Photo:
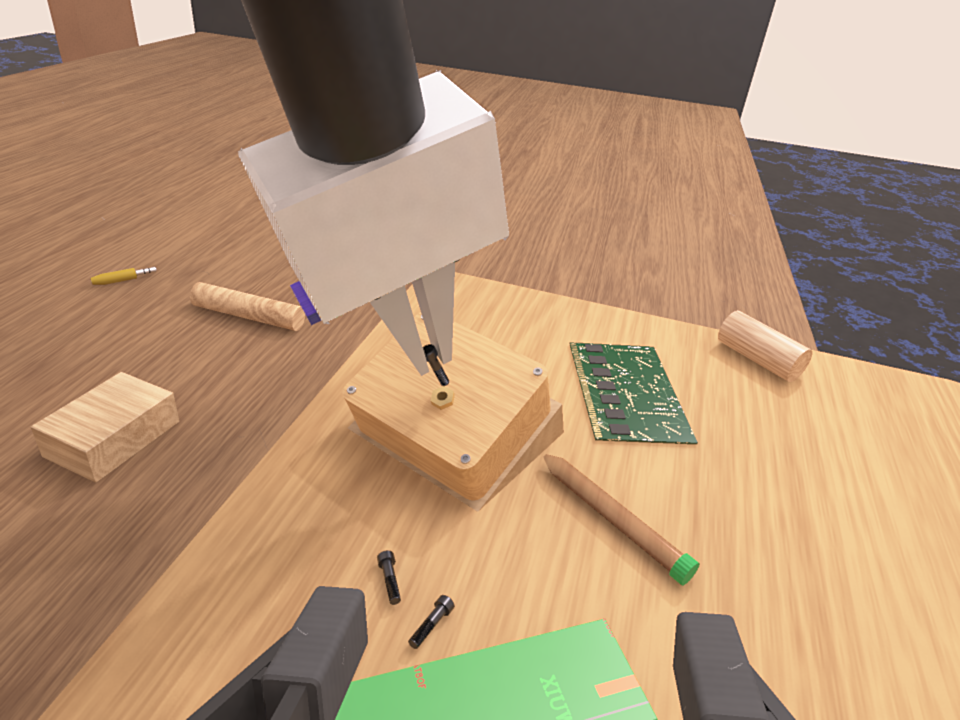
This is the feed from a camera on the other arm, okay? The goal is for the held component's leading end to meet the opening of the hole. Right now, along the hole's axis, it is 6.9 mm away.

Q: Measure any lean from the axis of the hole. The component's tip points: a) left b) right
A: b
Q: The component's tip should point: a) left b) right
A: a
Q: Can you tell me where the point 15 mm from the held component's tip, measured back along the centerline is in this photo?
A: (434, 362)
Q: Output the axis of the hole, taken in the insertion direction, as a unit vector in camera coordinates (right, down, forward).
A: [0.13, 0.63, 0.77]
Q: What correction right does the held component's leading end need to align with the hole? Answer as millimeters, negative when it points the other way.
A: -3.2
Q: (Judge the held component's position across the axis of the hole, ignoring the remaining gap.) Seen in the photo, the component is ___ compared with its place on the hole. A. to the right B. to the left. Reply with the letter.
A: A
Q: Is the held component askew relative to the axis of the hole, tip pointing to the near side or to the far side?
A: Near side
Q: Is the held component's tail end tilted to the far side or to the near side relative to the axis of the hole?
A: Far side
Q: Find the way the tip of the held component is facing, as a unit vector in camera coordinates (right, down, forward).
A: [0.32, 0.67, 0.67]
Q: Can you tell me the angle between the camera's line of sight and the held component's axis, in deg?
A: 47.3
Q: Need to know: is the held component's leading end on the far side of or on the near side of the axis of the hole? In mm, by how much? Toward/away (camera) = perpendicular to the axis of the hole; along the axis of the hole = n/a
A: 1.9 mm to the far side
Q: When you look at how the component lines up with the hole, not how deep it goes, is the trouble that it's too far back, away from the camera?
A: Yes
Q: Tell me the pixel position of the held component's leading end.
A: (445, 382)
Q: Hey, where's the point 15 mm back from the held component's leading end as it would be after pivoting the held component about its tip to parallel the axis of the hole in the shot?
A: (439, 363)
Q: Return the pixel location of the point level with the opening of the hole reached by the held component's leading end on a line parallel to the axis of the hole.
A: (447, 391)
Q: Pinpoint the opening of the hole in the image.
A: (442, 395)
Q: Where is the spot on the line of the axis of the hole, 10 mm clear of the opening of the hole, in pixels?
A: (438, 383)
